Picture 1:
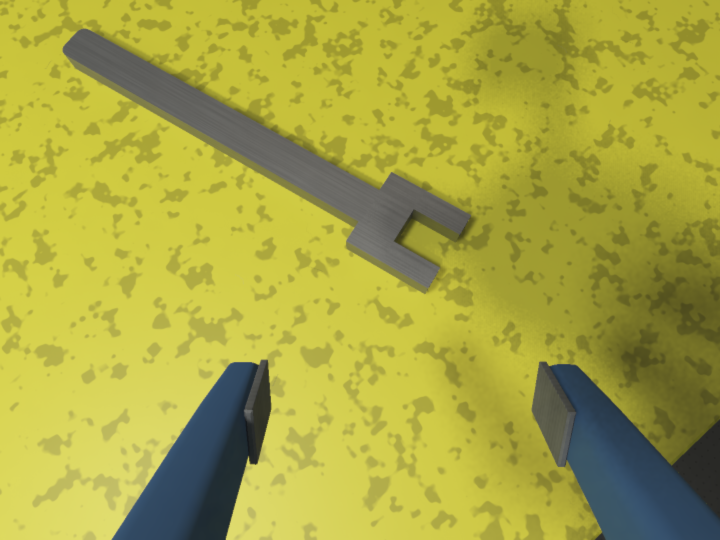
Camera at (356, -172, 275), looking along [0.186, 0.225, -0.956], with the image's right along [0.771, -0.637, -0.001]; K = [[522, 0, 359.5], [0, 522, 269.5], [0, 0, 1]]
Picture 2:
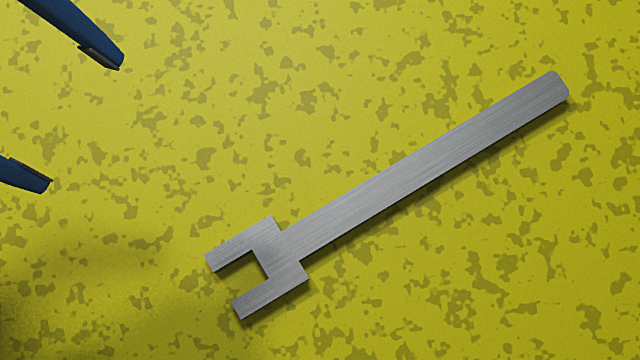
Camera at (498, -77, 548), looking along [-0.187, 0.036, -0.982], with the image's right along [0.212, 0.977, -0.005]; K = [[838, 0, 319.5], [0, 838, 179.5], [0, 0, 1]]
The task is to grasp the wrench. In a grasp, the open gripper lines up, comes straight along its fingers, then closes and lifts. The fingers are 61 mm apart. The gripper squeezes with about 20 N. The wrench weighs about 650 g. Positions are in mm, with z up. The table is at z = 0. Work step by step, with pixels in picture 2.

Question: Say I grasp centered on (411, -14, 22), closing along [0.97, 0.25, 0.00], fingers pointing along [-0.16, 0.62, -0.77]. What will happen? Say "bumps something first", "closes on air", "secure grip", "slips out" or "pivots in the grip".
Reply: Open fingertips: (369, 143) and (413, 227)
Their height above the table: 22 mm
Way in: clear.
Between the pads: nothing. They close 6 mm short of it.
Answer: closes on air
